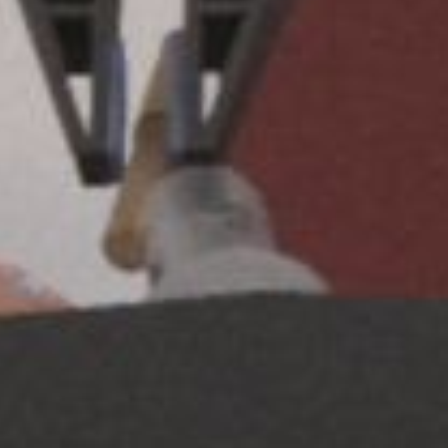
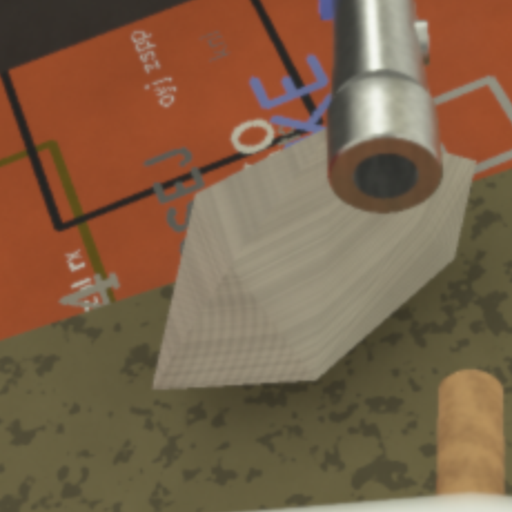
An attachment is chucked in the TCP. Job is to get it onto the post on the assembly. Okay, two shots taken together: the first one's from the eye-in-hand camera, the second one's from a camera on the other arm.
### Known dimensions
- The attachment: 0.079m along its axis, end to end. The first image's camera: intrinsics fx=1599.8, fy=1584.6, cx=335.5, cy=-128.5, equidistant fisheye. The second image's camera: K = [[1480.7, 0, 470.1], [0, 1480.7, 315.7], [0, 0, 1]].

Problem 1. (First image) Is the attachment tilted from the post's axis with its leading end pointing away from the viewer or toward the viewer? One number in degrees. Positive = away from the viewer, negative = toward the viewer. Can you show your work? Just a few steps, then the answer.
Leading end at [204, 226]
20 mm back along its center line: [218, 278]
If it were straight, that would be at [198, 289]
The difference has a component of 13.8 px toward the viewer
At about 11.28 px/mm, that's 13.8 / 11.28 = 1.2 mm
Its back end leans asin(1.2 / 20) = 3° that way, so its leading end points away from the viewer
Final answer: 3
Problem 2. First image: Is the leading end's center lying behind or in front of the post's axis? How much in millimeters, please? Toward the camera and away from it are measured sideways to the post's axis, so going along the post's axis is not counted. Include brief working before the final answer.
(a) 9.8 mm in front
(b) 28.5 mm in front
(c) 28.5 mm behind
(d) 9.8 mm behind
The first image: leading end at [204, 226], post at [130, 247]
The second image: leading end at [385, 176], post at [470, 384]
Let g be the gap along the axis, d the offset away from the first image's camera, and s the offset to the right in the first image
s ≈ 7.0 mm
In the first image it looks -3.7 mm out along the axis: 0.29 g + 0.96 d - 0.07 s = -3.7
In the second image it looks 21.9 mm out along the axis: 0.79 g - 0.6 d - 0.13 s = 21.9
Solving: g = 21.4 mm, d = -9.8 mm
Final answer: a
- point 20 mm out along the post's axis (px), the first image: [115, 303]
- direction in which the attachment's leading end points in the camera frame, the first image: [-0.14, 0.00, 0.99]
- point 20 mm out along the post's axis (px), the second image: [470, 239]
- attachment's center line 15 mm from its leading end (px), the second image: [378, 78]
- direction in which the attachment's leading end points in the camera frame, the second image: [0.09, 0.78, -0.61]
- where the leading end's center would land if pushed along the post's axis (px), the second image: [377, 332]
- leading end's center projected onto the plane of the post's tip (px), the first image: [209, 175]
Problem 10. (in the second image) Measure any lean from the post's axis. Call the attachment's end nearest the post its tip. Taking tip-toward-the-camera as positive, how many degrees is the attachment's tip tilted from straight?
-2 degrees
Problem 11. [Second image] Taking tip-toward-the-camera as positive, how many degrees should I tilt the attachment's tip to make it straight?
2 degrees
